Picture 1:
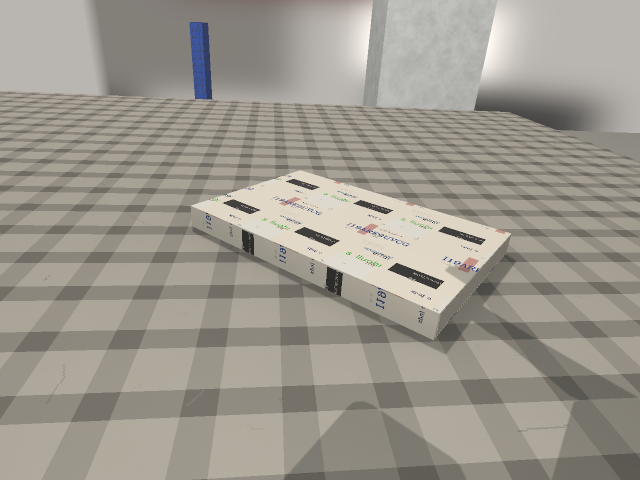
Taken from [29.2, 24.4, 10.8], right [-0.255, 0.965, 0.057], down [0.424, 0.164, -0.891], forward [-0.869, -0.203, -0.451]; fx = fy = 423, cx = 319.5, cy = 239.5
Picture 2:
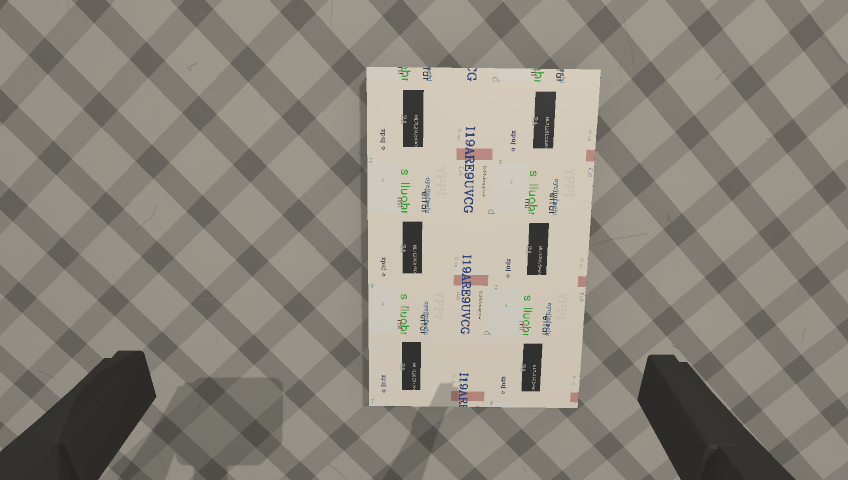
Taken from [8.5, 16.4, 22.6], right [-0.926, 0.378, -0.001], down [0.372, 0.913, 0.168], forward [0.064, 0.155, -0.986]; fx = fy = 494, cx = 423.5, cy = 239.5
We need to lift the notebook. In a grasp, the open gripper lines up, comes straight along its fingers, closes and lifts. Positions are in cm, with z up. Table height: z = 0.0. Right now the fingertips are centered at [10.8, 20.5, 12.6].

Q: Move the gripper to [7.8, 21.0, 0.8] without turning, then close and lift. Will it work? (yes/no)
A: yes

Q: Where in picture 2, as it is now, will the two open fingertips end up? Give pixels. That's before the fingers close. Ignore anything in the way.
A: [359, 246] and [595, 248]
